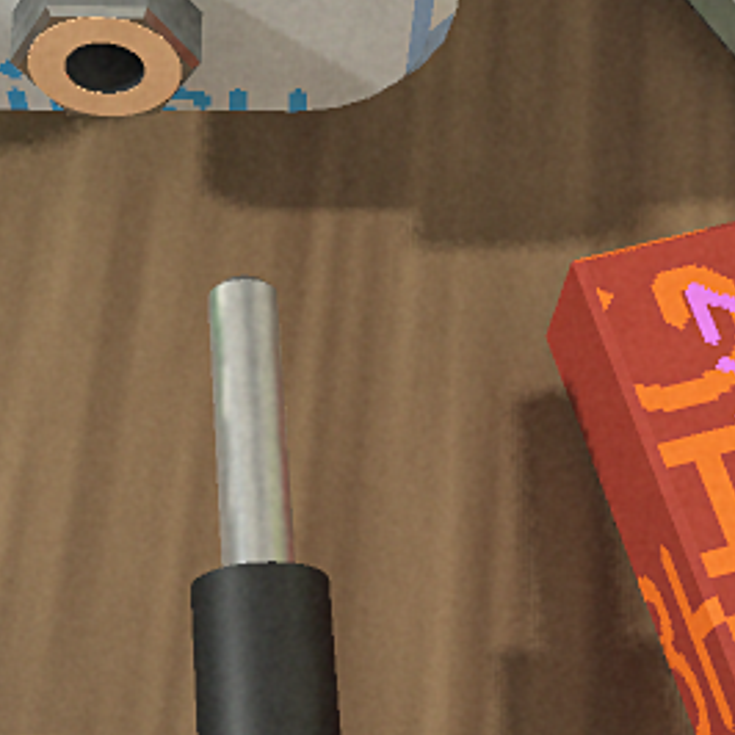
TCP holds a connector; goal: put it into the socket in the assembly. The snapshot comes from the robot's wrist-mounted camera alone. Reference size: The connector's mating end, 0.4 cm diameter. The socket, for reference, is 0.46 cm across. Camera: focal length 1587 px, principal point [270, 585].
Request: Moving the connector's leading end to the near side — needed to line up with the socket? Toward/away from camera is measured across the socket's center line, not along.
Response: Yes

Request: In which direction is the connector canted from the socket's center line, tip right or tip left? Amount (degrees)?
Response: Left, 4 degrees

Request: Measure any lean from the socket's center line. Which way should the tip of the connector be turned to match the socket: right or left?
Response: Right

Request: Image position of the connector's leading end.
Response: [242, 287]

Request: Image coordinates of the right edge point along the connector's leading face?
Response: [266, 287]

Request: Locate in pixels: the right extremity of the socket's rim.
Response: [145, 70]

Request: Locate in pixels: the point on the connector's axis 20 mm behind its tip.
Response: [262, 620]

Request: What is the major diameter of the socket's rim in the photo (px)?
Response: 81 px

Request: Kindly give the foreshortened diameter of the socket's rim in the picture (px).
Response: 51 px

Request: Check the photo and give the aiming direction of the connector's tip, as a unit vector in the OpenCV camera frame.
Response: [-0.06, -0.95, 0.32]

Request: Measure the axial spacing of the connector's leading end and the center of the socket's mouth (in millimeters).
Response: 10.9 mm

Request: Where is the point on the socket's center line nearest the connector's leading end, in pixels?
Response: [97, 235]

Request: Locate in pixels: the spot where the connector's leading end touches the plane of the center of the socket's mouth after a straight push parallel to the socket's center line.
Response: [244, 127]

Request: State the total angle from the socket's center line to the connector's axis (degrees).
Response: 4 degrees

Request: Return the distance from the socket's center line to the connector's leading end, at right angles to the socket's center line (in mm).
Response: 9.5 mm
